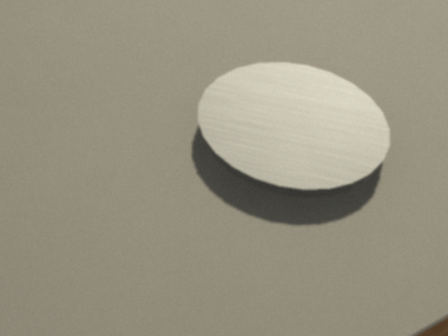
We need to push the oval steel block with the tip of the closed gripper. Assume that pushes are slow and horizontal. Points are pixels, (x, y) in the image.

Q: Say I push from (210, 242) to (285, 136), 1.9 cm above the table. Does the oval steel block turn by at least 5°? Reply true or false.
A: false
